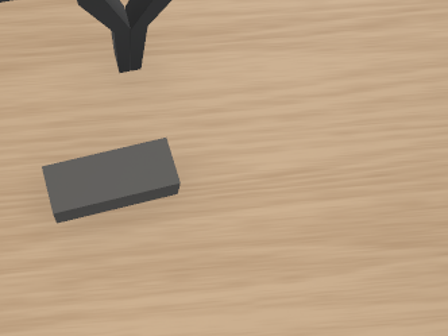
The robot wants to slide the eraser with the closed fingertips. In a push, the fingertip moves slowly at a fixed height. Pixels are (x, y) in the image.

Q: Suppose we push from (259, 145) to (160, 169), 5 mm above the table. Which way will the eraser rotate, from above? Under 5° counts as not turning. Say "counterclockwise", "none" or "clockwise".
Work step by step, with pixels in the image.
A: In the image, it goes mostly left.
The center of mass is at (111, 180).
The push's line passes through the center of mass.
Pushing left, through the center of mass, slides it with almost no turn.
Answer: none
